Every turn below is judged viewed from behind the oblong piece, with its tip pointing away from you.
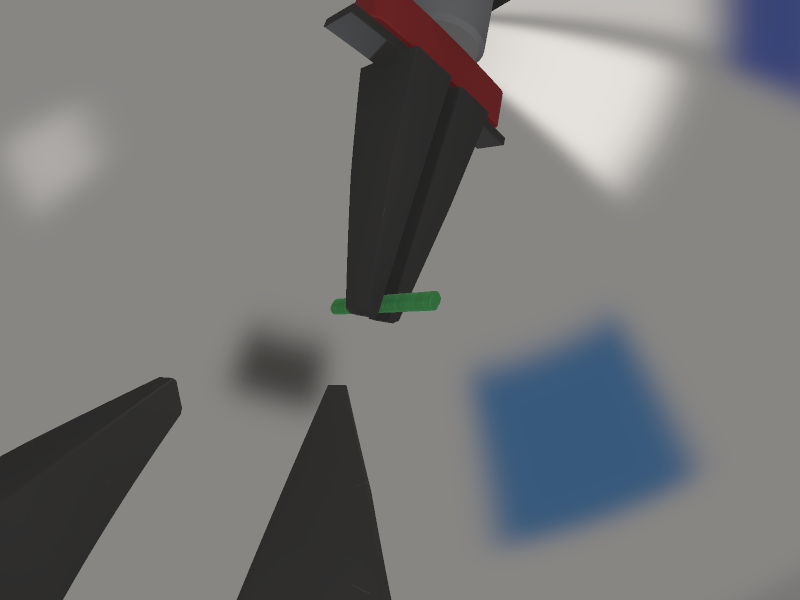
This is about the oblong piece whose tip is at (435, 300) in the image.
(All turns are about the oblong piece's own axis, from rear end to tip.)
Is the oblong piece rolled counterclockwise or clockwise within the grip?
counterclockwise
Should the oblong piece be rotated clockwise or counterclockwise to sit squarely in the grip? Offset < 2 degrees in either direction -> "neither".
clockwise
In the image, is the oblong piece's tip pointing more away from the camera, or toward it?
toward
